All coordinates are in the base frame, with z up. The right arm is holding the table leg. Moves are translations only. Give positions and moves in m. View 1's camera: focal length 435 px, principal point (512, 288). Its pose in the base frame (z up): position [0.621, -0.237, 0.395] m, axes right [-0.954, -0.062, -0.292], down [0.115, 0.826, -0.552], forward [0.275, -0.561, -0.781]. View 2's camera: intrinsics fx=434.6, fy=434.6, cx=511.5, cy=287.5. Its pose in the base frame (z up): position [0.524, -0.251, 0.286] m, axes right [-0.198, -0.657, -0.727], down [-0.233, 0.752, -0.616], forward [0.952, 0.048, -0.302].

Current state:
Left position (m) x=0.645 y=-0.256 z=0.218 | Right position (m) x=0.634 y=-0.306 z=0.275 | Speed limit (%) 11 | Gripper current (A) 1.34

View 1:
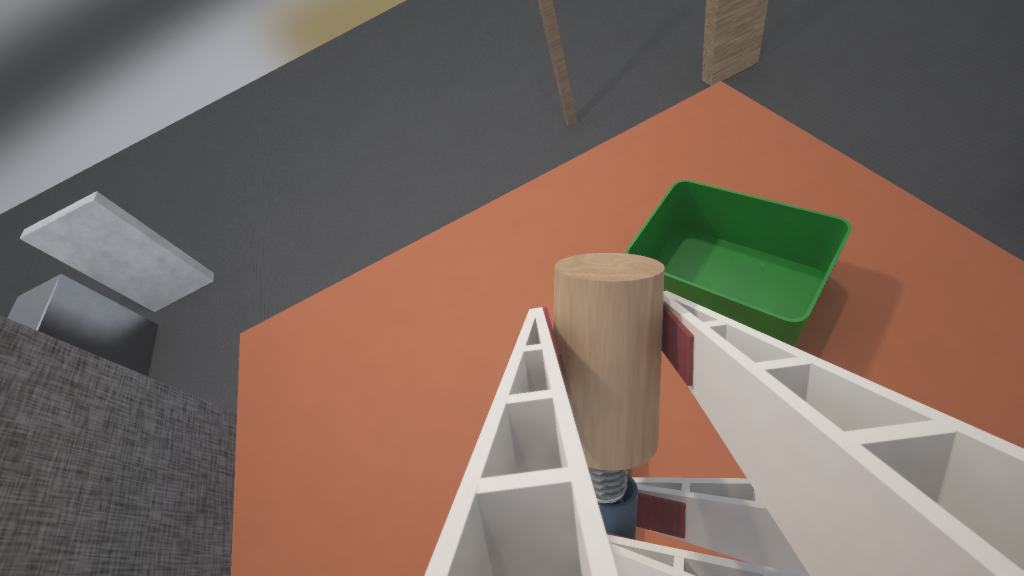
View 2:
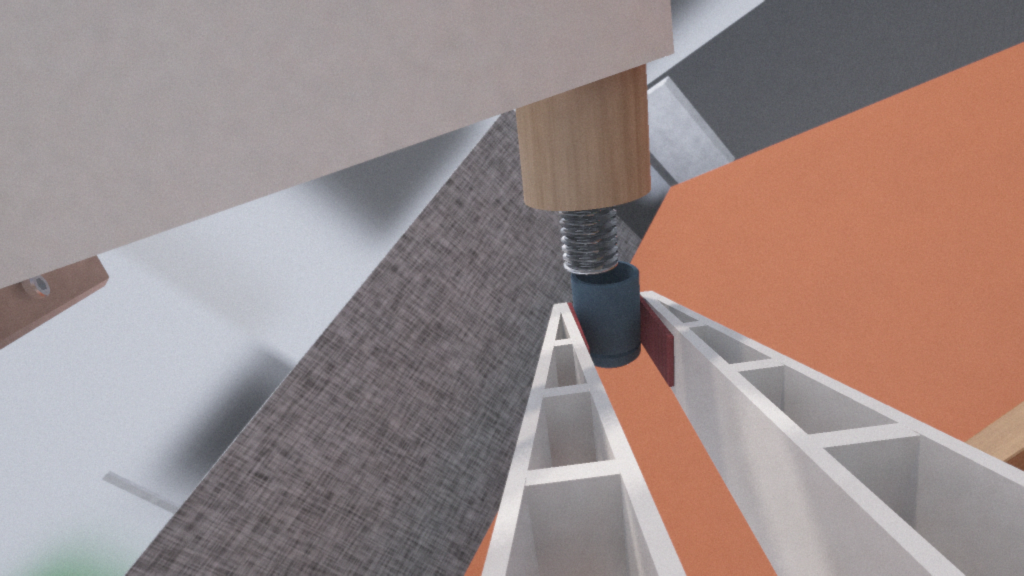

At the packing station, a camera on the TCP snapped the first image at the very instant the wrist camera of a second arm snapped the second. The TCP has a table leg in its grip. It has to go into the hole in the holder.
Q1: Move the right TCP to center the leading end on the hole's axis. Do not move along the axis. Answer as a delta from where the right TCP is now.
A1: x=-0.002 y=-0.002 z=-0.002
